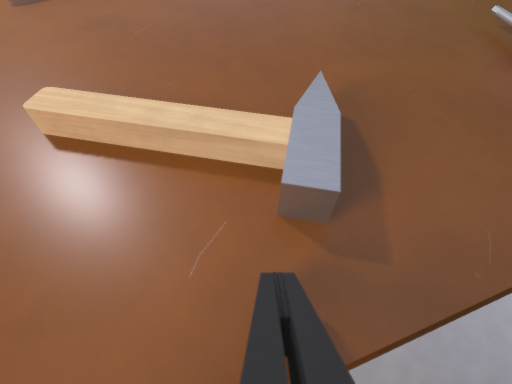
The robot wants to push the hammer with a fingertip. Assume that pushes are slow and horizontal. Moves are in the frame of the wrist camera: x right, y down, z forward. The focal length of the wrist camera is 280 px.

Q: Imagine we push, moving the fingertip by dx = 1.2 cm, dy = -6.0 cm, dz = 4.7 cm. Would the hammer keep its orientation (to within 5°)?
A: Yes.

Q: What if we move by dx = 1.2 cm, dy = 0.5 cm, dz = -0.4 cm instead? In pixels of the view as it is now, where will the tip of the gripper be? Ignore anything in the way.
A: (307, 305)

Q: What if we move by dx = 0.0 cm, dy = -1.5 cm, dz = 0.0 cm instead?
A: (276, 250)

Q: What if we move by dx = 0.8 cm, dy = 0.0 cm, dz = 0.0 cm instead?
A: (297, 288)
